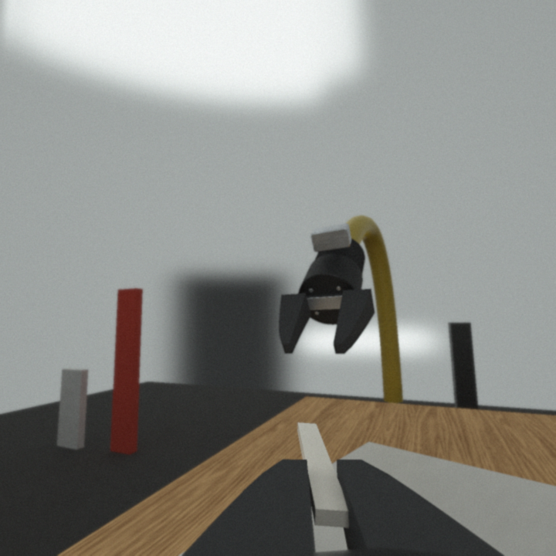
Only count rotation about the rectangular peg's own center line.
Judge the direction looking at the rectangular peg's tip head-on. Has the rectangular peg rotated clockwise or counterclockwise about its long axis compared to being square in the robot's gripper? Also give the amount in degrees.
5° counterclockwise
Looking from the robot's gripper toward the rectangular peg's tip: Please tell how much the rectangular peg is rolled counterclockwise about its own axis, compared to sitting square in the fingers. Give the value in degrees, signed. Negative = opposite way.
-5
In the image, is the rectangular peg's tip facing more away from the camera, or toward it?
Away
